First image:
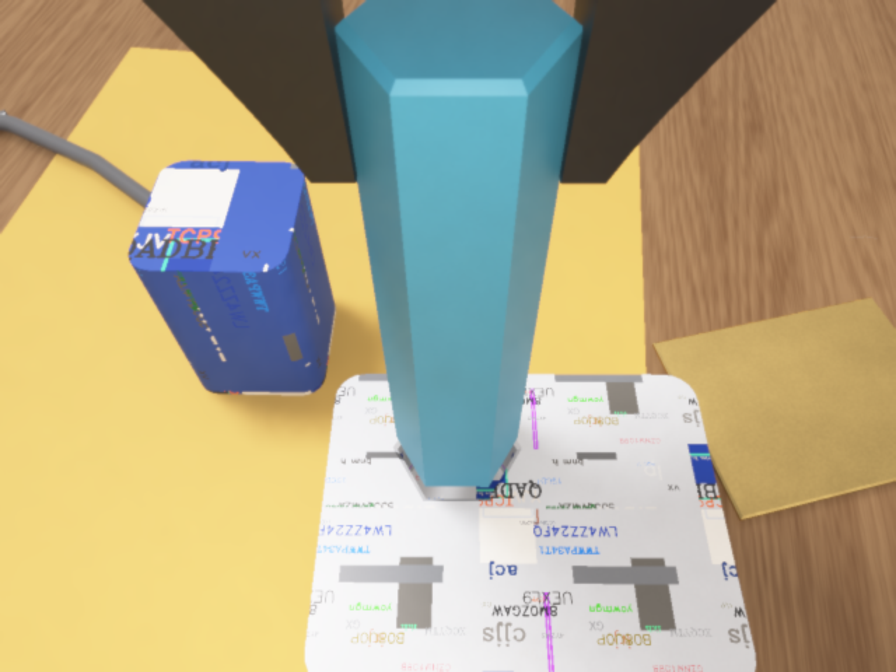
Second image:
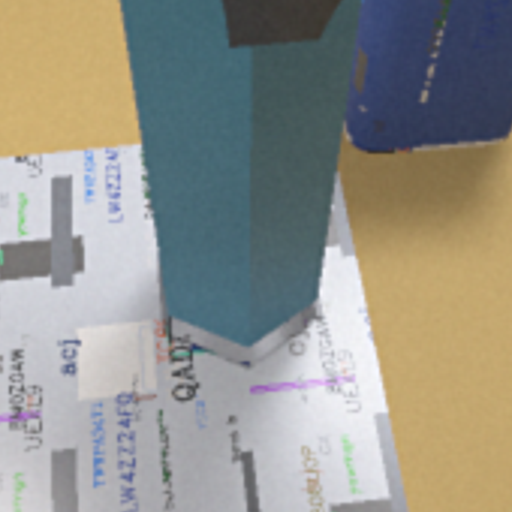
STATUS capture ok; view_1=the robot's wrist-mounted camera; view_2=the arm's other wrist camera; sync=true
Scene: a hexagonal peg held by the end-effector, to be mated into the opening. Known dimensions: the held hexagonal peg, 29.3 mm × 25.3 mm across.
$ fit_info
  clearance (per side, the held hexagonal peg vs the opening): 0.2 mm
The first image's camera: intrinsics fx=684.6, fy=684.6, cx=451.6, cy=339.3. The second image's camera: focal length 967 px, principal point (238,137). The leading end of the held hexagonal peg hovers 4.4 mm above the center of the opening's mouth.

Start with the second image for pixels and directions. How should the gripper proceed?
It's lined up and straight, so push it straight in.
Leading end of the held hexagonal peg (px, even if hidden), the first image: (457,439)
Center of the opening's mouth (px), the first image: (457,447)
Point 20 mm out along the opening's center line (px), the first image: (457,408)
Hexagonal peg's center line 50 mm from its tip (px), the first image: (457,315)
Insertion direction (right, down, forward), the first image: [0.01, 0.57, 0.82]
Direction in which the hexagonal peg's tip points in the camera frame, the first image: [0.00, 0.57, 0.82]
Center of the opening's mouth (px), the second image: (238,283)
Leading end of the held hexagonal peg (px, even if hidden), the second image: (238,271)
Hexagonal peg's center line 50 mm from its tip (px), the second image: (236,96)
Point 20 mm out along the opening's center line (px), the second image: (237,227)
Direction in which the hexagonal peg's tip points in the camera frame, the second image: [0.01, 0.57, 0.82]
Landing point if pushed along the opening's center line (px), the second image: (238,283)
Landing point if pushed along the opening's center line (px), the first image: (457,447)
